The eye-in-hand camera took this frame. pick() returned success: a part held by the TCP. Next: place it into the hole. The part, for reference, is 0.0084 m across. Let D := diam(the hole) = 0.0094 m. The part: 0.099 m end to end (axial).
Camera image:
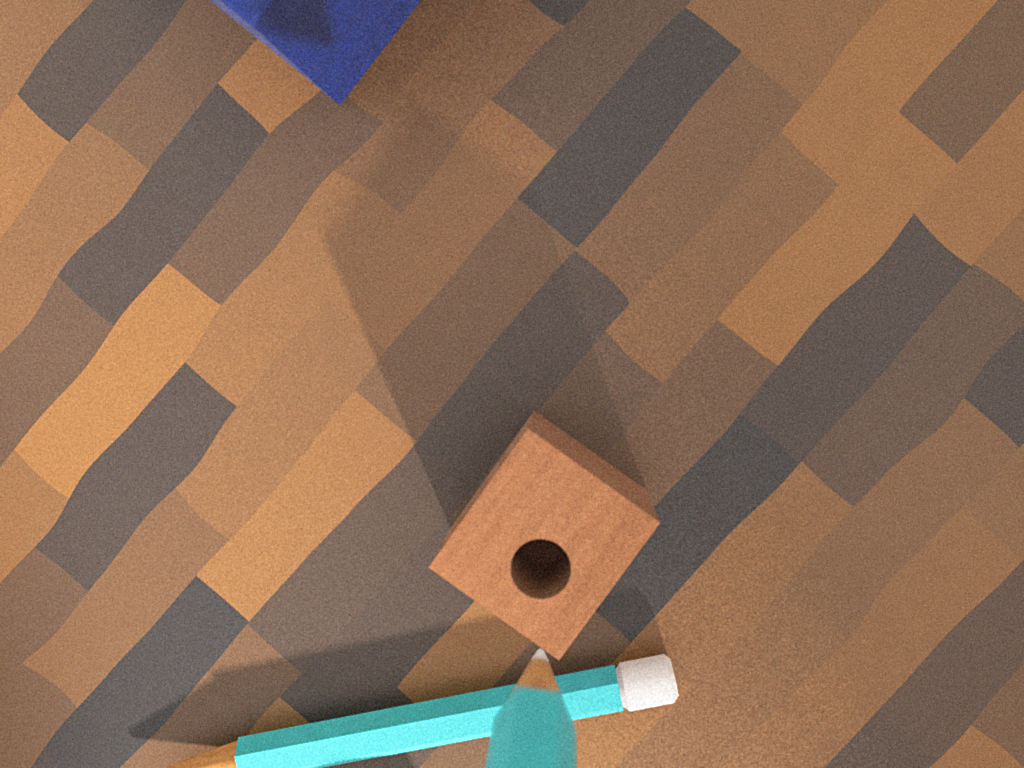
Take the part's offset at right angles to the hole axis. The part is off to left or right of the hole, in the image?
Right
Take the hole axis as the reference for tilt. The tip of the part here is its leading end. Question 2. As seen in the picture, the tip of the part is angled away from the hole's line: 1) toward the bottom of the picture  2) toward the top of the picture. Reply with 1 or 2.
2
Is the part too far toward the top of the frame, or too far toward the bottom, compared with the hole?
Too far toward the bottom
